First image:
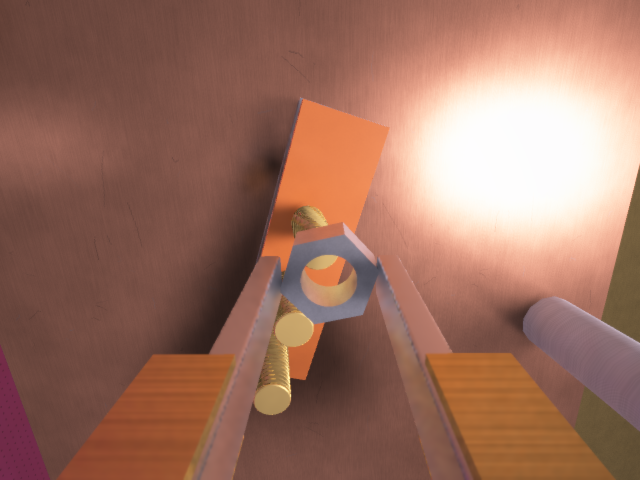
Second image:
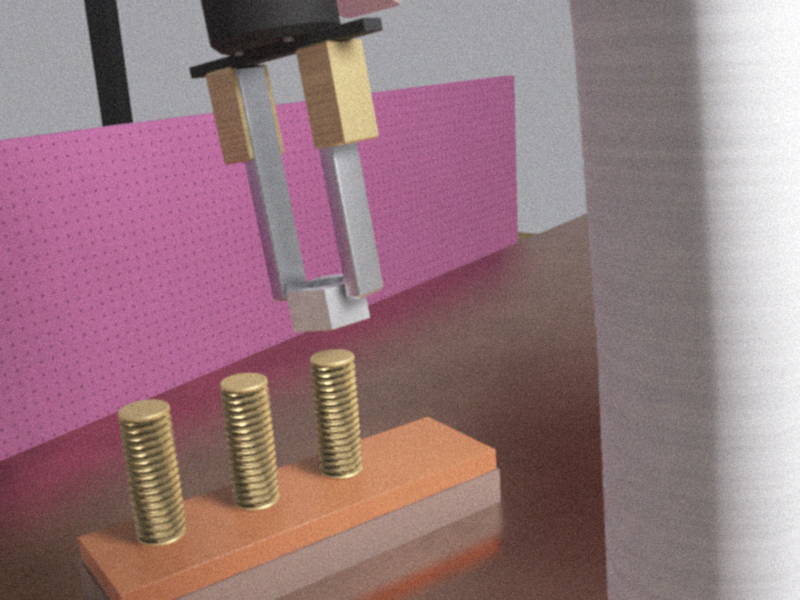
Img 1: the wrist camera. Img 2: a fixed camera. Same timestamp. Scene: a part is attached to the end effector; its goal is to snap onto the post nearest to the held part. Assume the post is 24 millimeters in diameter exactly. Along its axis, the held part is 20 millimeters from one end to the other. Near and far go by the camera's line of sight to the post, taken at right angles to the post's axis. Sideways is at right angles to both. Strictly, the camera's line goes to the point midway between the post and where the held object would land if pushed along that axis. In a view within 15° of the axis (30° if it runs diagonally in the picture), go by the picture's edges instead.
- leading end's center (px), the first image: (328, 263)
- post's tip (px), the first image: (318, 250)
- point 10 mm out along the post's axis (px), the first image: (321, 257)
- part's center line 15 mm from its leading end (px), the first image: (328, 276)
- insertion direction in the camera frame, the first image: [-0.13, -0.30, 0.95]
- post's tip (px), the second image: (331, 356)
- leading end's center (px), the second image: (332, 320)
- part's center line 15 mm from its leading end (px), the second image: (326, 292)
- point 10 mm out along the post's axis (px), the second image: (330, 337)
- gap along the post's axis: 19.6 mm
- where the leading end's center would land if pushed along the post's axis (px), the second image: (335, 357)
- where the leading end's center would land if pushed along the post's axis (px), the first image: (323, 250)
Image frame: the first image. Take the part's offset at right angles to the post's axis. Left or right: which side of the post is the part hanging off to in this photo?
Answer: right
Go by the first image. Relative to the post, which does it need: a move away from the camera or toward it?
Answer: toward
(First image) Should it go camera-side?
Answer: Yes.
